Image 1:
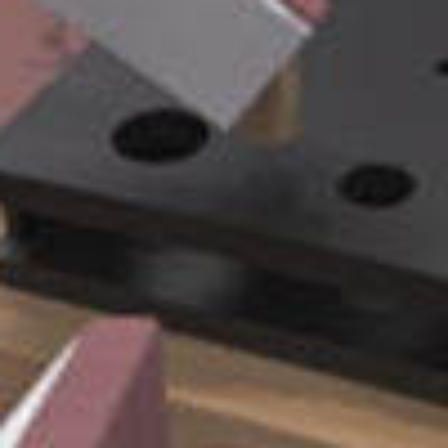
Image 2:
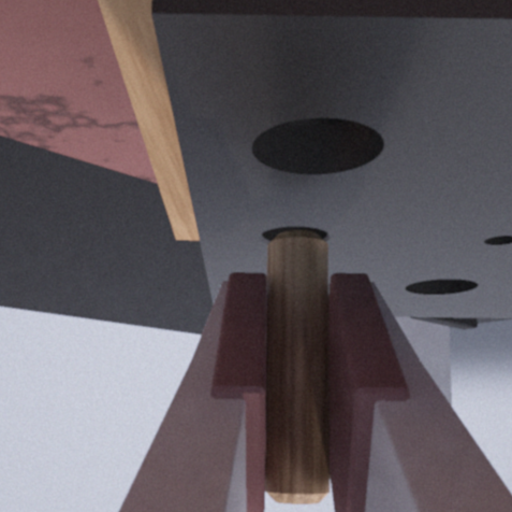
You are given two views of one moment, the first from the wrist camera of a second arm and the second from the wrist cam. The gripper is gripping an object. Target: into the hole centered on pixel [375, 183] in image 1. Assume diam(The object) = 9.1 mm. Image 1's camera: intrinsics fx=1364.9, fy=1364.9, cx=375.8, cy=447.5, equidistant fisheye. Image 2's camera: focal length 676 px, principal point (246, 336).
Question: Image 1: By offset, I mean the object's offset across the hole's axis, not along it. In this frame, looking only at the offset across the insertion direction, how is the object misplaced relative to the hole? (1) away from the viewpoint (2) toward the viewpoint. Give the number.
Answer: 1
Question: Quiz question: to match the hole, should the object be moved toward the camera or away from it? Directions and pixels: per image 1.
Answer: Toward it
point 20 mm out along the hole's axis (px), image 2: (294, 351)
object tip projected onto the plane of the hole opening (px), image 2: (297, 203)
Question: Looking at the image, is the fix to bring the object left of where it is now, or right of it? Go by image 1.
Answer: The fix is to bring it right.
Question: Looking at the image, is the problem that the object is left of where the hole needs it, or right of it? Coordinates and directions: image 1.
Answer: It's left of it.
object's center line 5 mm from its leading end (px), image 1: (267, 107)
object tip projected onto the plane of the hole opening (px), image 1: (269, 162)
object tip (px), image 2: (297, 236)
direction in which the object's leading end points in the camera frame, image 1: [-0.02, 0.68, 0.73]
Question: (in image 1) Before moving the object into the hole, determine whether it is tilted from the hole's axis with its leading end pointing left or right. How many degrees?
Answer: 0.0 degrees
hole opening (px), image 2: (294, 237)
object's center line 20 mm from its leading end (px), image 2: (297, 371)
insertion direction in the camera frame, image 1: [-0.02, 0.68, 0.73]
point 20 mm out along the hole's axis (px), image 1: (378, 69)
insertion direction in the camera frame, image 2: [0.01, -0.99, 0.15]
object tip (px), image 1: (268, 134)
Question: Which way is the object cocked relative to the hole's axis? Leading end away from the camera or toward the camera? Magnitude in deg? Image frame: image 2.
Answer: 0.0 degrees
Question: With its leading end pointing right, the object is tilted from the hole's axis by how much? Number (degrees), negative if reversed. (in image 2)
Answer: 0.0
